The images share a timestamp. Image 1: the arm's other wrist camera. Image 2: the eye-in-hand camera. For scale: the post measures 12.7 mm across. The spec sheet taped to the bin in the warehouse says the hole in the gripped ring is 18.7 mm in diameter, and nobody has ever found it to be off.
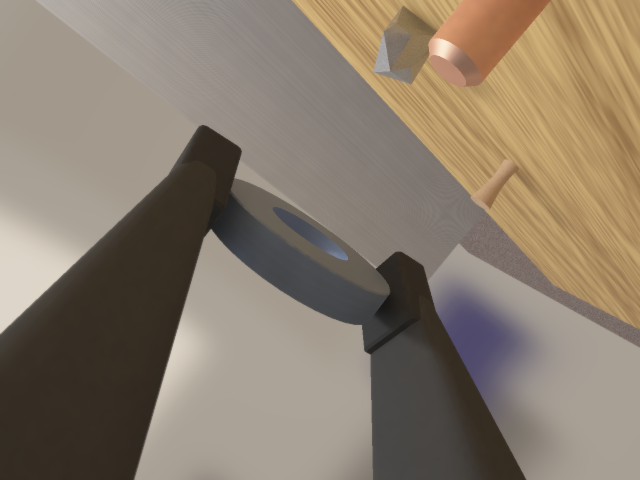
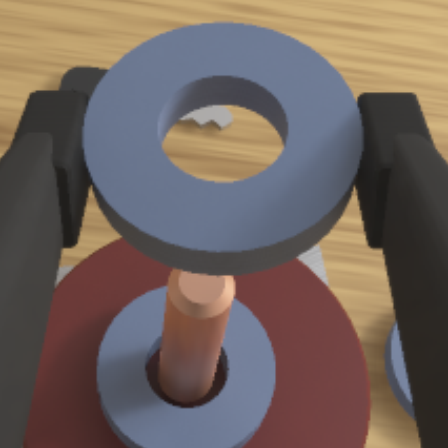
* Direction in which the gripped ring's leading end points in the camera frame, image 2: [0.00, 0.59, 0.81]
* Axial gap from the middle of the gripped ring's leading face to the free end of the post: 40.9 mm
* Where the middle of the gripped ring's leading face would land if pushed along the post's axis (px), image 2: x=202, y=274
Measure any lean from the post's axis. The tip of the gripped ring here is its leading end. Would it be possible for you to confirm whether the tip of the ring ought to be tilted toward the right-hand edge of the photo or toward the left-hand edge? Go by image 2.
It ought to be tilted toward the left-hand edge.
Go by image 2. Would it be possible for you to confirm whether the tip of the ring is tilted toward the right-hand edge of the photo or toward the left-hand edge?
It is tilted toward the right-hand edge.
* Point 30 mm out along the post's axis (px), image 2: x=216, y=199
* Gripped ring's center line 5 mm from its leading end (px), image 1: x=297, y=252
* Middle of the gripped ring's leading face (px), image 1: x=310, y=232
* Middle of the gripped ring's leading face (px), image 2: x=222, y=154
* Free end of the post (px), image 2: x=202, y=282
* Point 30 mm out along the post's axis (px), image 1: x=346, y=193
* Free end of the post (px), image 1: x=447, y=71
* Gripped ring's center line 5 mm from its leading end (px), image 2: x=222, y=135
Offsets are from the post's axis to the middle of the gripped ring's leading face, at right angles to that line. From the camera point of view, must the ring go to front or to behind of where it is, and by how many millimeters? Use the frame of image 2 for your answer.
To front, 1.4 mm
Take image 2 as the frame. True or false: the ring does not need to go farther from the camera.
True
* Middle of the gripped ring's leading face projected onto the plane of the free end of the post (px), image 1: x=444, y=71
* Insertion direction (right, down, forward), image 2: [-0.10, 0.59, 0.80]
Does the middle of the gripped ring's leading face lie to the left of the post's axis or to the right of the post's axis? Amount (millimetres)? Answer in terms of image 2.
0.2 mm left
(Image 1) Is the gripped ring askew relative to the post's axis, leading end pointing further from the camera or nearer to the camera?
Nearer
